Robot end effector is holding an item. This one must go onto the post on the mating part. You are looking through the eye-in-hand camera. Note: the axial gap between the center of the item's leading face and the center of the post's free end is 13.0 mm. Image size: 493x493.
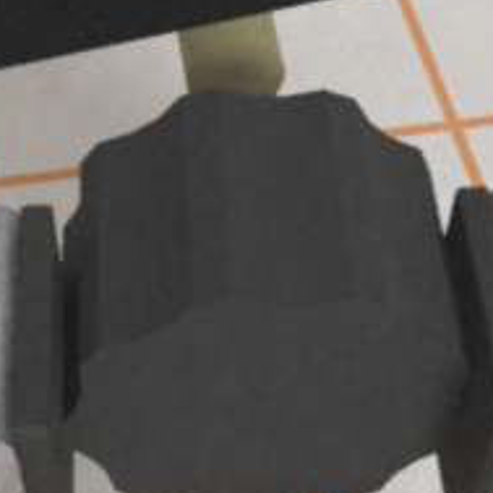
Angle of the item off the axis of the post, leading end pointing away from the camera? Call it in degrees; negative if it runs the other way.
2
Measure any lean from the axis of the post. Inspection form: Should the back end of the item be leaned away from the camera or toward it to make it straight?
The back end should be leaned 2° away from the camera.
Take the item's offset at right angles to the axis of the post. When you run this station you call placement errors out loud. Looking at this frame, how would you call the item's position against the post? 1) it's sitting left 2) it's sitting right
1
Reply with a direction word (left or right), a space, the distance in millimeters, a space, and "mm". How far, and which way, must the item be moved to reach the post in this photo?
right 1.3 mm
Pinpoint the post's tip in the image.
[236, 79]
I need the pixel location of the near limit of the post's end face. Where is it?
[228, 43]
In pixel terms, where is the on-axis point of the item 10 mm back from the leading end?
[256, 329]
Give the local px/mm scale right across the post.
13.1
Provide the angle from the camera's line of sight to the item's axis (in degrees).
49
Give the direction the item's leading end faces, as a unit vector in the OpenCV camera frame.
[-0.02, -0.82, 0.57]
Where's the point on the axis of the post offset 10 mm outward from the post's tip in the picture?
[256, 177]
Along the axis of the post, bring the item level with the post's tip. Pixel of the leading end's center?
[220, 88]
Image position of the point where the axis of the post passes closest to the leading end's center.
[263, 208]
